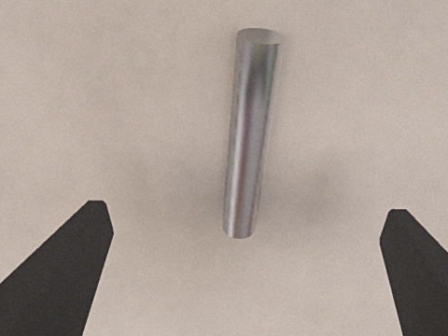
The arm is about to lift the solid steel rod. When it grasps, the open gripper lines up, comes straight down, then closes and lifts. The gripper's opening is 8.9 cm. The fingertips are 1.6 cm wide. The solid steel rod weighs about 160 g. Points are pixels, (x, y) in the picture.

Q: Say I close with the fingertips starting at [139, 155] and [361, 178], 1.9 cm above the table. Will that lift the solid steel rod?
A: No
